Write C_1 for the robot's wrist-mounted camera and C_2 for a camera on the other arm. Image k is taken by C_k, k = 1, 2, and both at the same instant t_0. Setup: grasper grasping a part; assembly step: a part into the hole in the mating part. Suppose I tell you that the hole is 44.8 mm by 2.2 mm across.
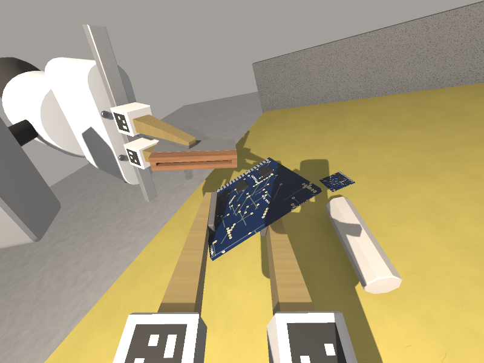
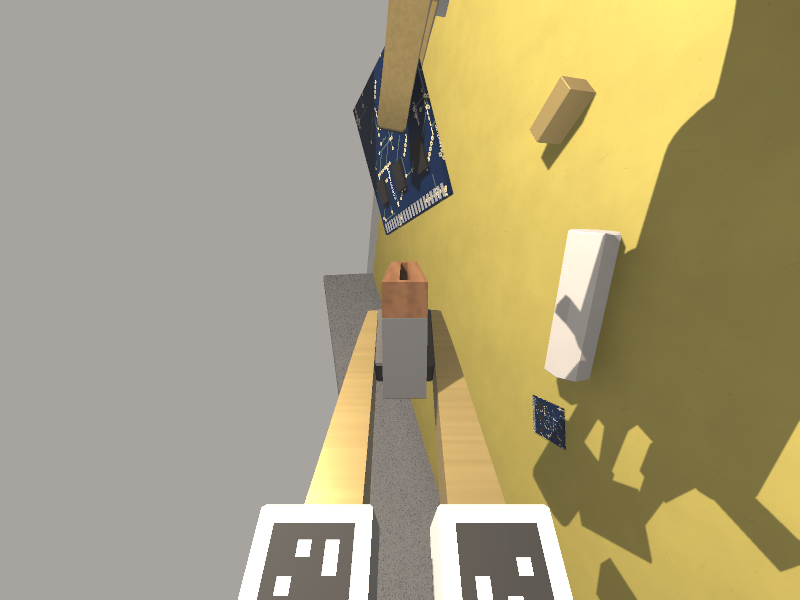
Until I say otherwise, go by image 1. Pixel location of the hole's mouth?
x=194, y=163

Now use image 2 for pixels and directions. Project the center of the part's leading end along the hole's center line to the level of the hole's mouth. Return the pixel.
x=413, y=262

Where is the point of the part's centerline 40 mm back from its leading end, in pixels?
x=382, y=97

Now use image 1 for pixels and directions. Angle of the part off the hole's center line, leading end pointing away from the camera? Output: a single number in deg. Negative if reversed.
16

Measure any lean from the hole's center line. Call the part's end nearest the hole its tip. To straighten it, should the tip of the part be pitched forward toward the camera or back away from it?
The tip should be pitched forward toward the camera.

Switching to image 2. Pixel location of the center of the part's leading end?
x=413, y=218

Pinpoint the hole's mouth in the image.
x=404, y=268

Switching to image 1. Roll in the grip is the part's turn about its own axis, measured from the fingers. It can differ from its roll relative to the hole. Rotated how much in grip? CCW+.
+30°

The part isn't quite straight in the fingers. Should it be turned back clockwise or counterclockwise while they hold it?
It should be turned back clockwise, 30 degrees.

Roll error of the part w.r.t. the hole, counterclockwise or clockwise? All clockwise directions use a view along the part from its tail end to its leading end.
Counterclockwise

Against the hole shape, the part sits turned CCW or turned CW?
CCW

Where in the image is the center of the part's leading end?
x=236, y=178

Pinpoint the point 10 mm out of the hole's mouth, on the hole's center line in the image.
x=193, y=171

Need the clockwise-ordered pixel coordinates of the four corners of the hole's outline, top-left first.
x=155, y=162, x=231, y=160, x=231, y=163, x=156, y=166

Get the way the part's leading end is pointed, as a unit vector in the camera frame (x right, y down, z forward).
[-0.24, -0.34, 0.91]

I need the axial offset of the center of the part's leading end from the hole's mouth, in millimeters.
14.3 mm

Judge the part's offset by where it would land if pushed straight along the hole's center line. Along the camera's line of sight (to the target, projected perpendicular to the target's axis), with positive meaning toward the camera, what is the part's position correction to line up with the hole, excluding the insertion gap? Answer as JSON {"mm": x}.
{"mm": 1.3}

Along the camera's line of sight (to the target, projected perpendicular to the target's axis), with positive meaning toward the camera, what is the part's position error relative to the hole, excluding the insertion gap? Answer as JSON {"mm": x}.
{"mm": -1.3}

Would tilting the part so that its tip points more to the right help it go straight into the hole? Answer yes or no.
yes

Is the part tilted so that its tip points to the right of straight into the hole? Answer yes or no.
no

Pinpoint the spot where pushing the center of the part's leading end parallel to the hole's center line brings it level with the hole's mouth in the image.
x=234, y=166

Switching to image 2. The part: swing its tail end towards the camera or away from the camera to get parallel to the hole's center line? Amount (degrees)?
Towards, 8°
